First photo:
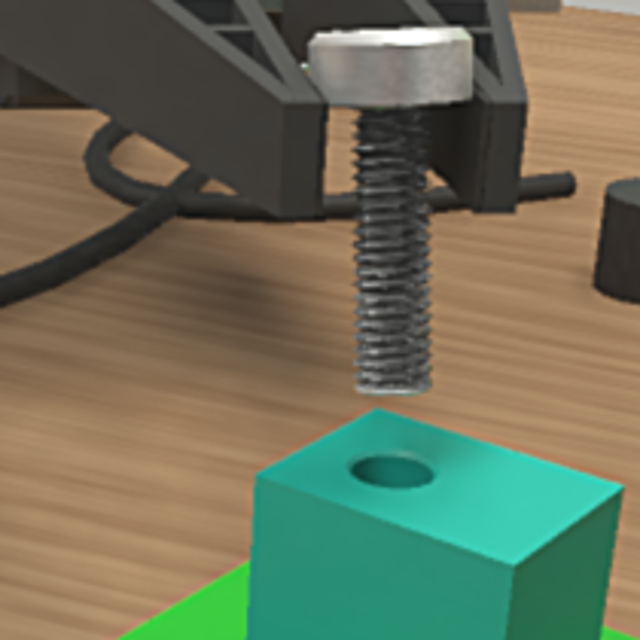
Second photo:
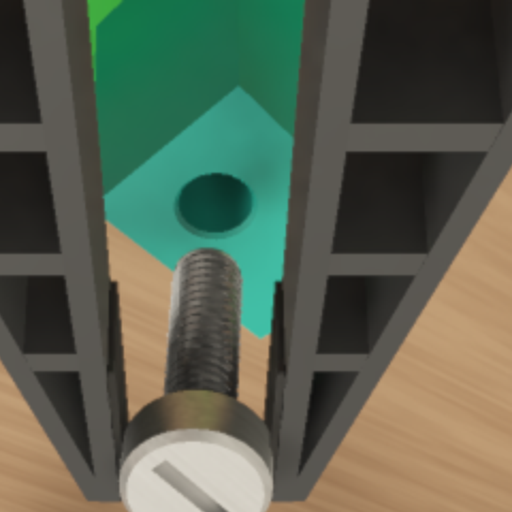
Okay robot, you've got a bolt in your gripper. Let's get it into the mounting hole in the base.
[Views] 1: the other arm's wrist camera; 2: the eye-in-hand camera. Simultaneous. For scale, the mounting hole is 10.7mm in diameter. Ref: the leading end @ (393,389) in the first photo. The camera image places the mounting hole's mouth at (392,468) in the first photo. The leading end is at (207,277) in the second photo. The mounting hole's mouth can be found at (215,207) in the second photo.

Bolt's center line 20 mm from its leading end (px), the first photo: (391,225)
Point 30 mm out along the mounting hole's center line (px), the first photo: (413,240)
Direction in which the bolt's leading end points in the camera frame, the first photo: [0.03, 0.95, 0.32]
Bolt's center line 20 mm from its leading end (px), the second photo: (202,373)
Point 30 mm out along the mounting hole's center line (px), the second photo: (216,381)
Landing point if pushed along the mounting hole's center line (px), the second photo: (207,213)
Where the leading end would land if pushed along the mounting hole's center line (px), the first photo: (386,472)

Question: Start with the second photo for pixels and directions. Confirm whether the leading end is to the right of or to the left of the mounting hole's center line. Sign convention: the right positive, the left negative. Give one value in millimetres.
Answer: -1

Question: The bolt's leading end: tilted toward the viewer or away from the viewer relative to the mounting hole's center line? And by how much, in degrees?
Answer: 12° away

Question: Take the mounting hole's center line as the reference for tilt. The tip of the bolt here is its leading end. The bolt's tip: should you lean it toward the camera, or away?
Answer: toward

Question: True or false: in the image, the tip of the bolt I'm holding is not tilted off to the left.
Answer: True

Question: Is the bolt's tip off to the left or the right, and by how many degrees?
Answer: The right, 2°
